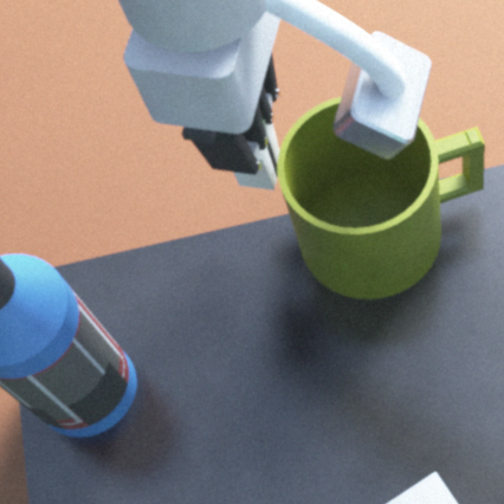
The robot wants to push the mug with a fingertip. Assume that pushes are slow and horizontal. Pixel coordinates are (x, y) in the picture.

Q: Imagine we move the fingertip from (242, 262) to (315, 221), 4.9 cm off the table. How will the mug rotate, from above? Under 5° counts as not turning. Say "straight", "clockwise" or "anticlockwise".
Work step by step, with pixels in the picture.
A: In the picture, it goes mostly right.
The center of mass is at (375, 203). Projected to the push's height, it's at (373, 191).
The push's line passes through the center of mass.
Pushing right, through the center of mass, slides it with almost no turn.
Answer: straight
